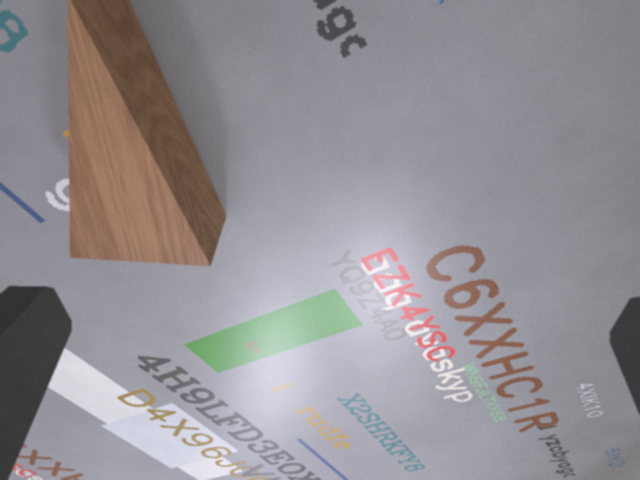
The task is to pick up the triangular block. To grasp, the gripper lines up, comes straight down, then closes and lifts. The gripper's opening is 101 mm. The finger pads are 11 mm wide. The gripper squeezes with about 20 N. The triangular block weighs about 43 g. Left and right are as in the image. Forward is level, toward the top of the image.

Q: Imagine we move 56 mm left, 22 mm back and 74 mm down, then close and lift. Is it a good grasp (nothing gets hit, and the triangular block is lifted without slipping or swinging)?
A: Yes.

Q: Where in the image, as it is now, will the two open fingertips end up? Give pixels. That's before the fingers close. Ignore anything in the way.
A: (27, 184) and (320, 186)

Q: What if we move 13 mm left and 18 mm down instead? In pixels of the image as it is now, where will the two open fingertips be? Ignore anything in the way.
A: (42, 239) and (513, 246)
